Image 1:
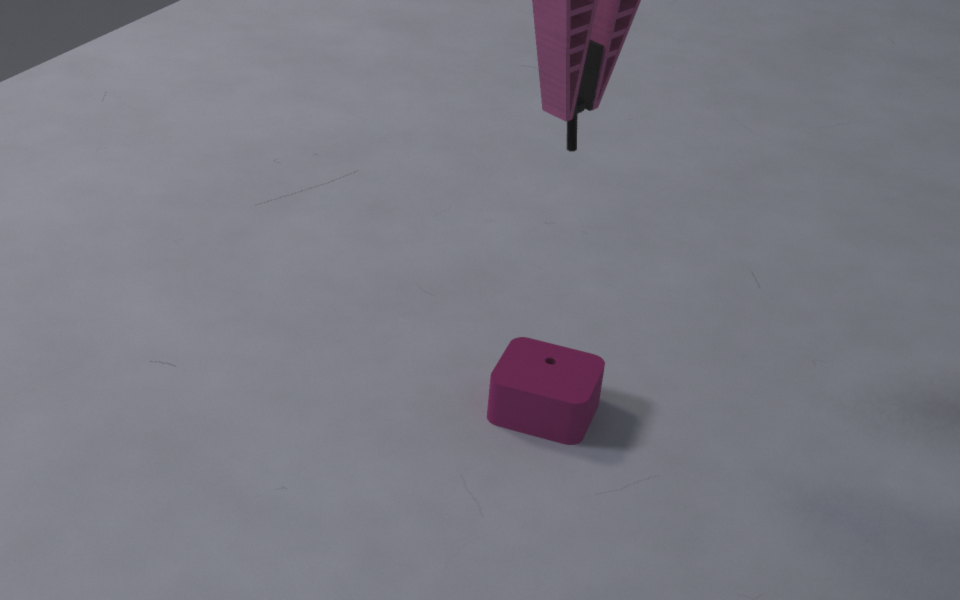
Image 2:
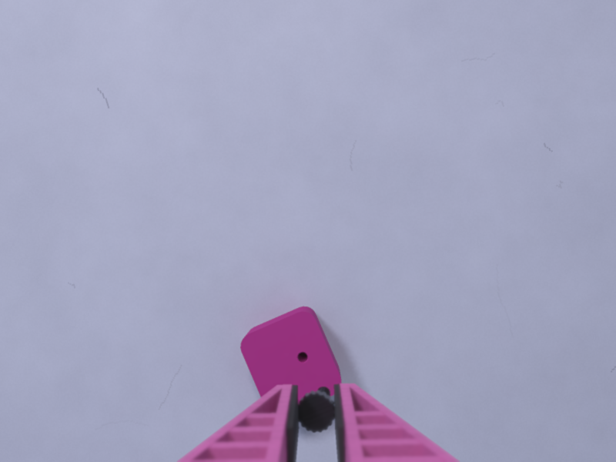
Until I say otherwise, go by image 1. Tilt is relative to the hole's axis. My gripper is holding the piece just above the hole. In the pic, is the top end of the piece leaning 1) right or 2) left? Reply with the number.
2
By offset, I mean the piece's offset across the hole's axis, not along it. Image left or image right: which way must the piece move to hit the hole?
Image right
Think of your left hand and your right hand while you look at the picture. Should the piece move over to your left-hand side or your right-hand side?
It should move over to the right-hand side.
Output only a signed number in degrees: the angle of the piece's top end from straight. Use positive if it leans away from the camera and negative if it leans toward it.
-4
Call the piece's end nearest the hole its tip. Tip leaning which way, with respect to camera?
Away from the camera.
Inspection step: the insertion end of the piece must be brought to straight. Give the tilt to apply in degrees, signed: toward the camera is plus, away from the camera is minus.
4°
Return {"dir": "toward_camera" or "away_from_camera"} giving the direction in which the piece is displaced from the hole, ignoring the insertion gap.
{"dir": "away_from_camera"}
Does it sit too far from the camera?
Yes.
